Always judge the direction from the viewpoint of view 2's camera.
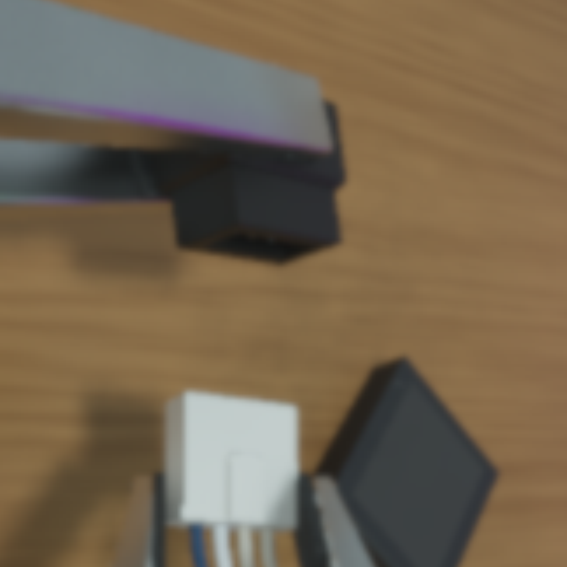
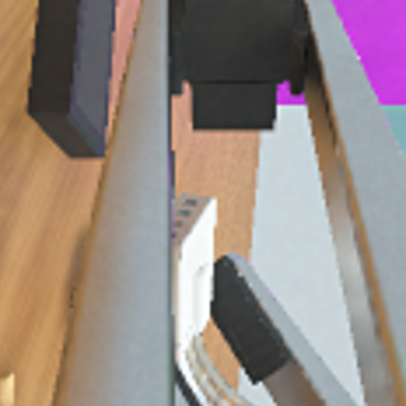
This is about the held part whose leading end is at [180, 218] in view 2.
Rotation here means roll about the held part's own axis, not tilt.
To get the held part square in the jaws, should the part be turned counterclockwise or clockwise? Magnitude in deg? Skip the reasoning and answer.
clockwise, 25°
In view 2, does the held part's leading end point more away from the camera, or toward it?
toward
